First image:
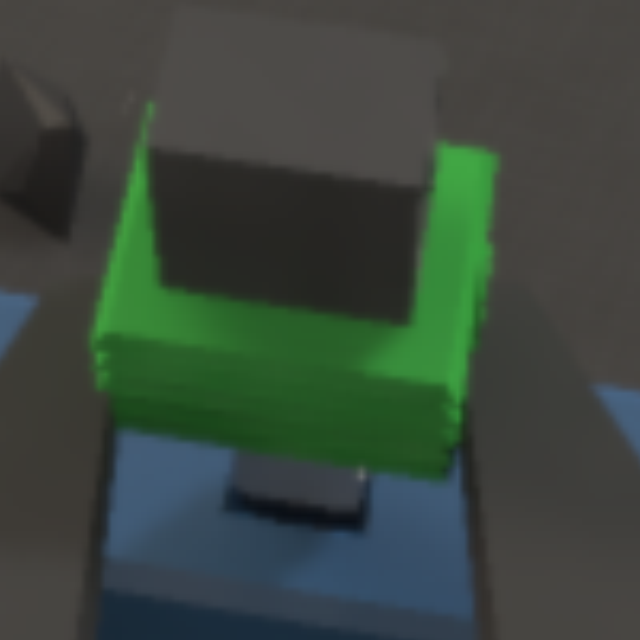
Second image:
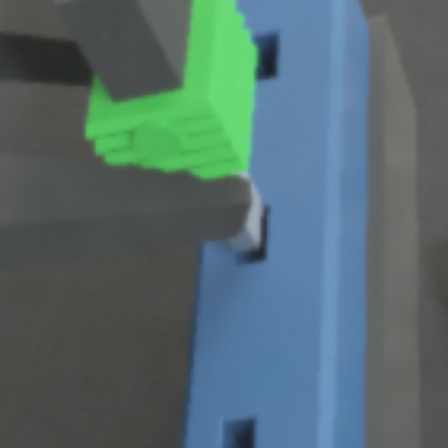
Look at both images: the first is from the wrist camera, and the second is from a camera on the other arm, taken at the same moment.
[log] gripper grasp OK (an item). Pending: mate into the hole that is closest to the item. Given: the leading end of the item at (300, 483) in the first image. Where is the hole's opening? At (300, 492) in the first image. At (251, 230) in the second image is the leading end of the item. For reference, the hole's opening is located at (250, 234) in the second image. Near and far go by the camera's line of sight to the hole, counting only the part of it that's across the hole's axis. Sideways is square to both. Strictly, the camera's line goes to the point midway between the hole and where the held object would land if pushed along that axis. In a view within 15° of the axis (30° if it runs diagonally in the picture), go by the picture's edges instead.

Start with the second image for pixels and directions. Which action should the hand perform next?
It's lined up and straight, so slide it straight in.

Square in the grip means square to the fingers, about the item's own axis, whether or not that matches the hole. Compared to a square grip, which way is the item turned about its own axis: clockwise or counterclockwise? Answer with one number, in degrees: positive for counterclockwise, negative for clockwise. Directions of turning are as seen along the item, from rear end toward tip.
-10
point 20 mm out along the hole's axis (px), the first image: (298, 367)
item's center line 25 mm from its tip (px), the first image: (298, 326)
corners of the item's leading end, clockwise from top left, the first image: (255, 457), (352, 473), (346, 510), (248, 494)
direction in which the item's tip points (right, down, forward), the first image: [0.02, 0.57, 0.82]
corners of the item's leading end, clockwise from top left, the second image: (243, 213), (261, 210), (259, 248), (240, 252)
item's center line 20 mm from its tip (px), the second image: (201, 139)
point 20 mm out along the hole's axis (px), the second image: (203, 143)
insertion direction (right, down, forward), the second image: [0.31, 0.50, 0.81]
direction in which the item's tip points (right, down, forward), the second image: [0.32, 0.50, 0.80]
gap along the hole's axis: 0.8 mm
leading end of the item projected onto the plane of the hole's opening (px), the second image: (252, 234)
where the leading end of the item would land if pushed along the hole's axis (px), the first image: (300, 488)
